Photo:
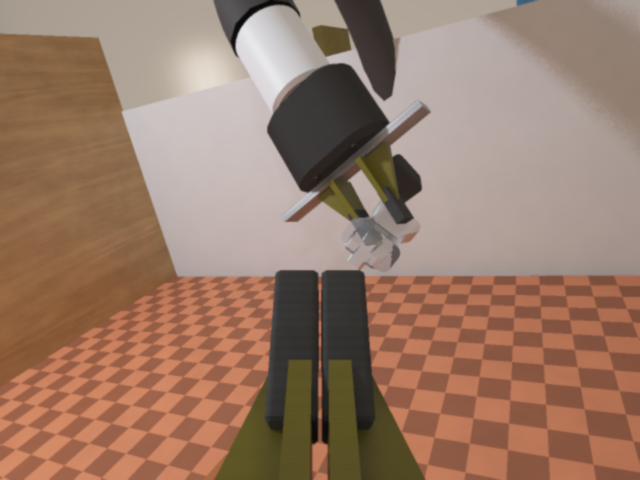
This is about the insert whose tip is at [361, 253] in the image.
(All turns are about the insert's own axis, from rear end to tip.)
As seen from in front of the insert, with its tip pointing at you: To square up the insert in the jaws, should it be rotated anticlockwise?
no

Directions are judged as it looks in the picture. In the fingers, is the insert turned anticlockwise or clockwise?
anticlockwise

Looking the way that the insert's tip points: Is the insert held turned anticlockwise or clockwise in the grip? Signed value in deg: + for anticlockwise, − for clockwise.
-17
